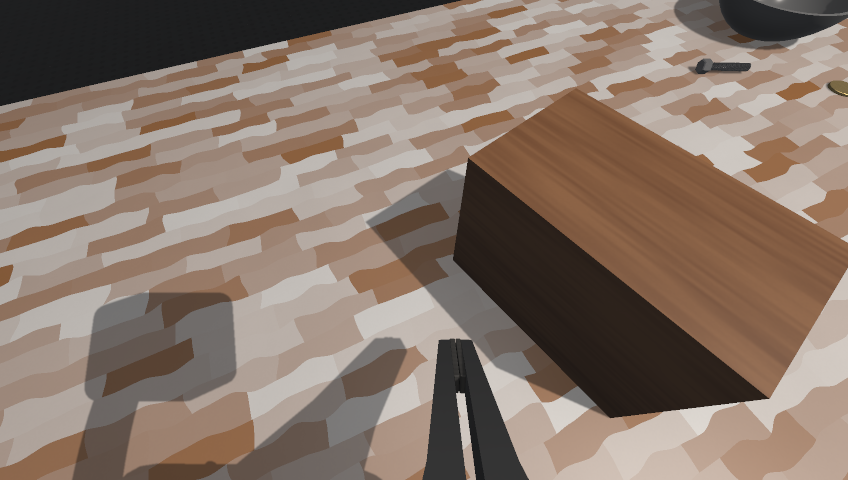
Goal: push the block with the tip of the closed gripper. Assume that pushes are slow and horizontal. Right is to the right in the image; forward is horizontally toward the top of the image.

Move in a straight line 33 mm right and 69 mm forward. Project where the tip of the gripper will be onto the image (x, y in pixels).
[519, 190]

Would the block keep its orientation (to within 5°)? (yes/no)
no
